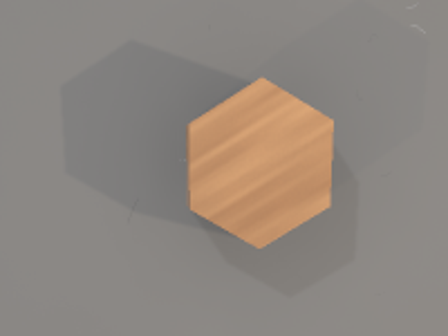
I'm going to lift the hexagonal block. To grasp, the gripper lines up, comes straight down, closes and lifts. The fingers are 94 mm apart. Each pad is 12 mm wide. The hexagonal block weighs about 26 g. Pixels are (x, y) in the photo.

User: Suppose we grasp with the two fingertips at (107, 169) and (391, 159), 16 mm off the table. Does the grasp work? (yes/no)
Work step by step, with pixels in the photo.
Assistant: Way in: clear.
The fingers overlap it by 8 mm from their tips.
Width at the pads: 45 mm
Once gripped, the pads press on it head-on.
Weight: about 26 g
Center of mass: (256, 164), 1 mm horizontally from the middle of where it's gripped
The pads can hold that.
Answer: yes
